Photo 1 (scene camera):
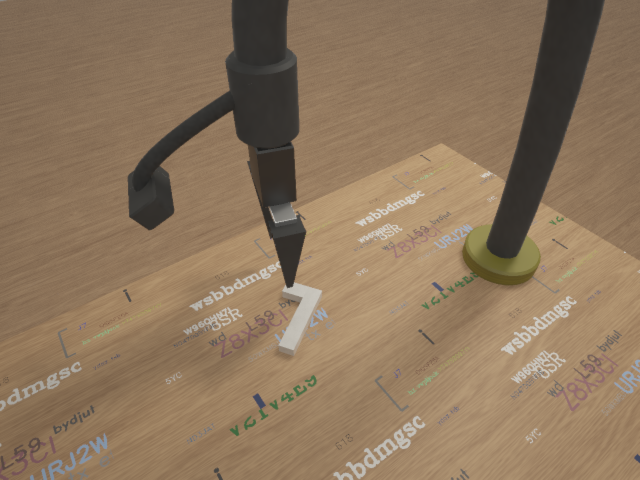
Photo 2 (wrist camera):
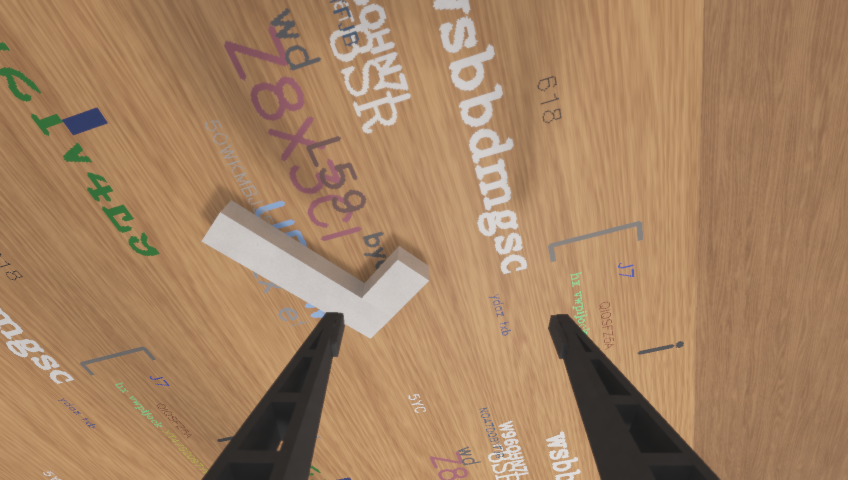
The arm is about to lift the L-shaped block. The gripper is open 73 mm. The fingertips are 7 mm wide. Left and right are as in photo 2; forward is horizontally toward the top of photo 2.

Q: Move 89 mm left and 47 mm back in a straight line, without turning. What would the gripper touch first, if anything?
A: Nothing
